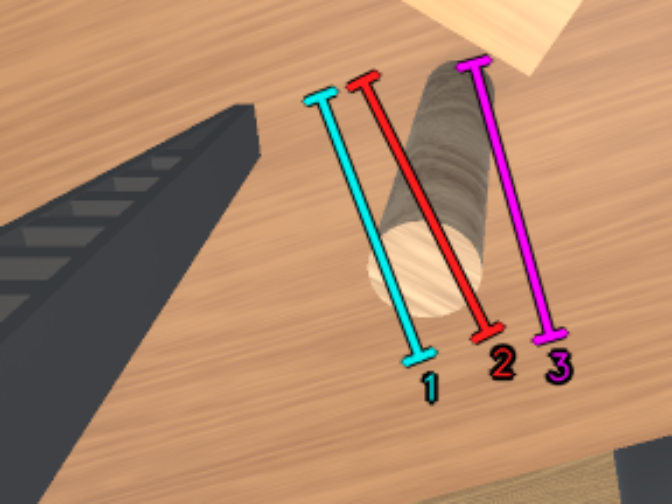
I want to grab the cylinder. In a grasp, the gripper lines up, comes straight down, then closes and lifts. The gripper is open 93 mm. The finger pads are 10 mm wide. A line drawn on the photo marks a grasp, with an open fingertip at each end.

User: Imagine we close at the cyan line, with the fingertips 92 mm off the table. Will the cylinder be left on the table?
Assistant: Yes
